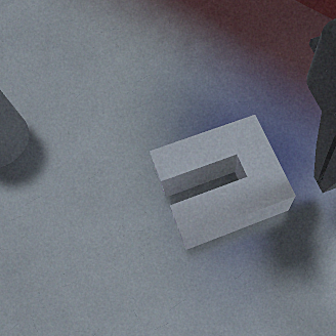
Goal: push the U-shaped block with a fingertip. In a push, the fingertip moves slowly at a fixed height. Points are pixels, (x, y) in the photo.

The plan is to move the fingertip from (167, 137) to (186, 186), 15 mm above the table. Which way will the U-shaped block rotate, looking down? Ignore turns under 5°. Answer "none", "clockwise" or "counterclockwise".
counterclockwise
